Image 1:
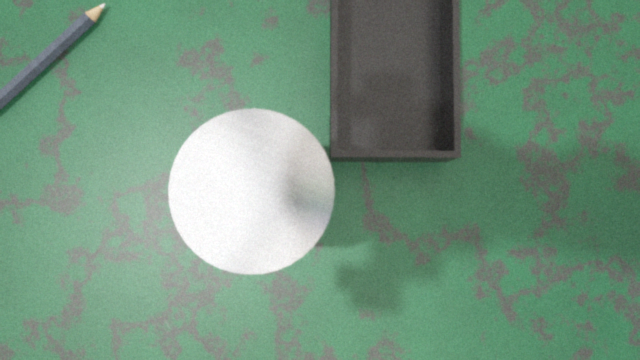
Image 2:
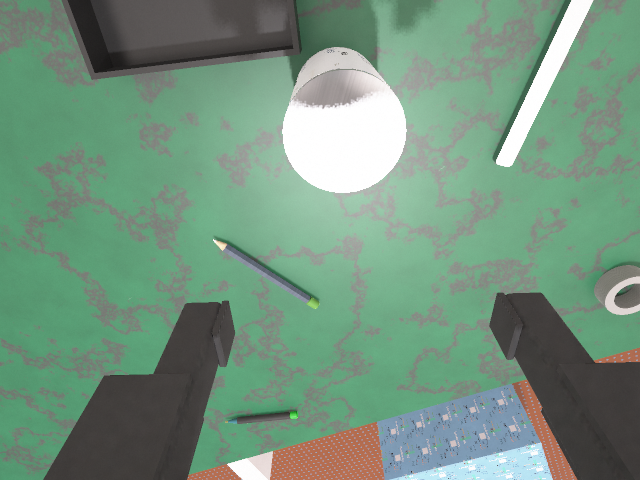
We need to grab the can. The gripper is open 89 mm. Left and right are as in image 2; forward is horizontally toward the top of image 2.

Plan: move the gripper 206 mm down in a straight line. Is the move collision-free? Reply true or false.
false
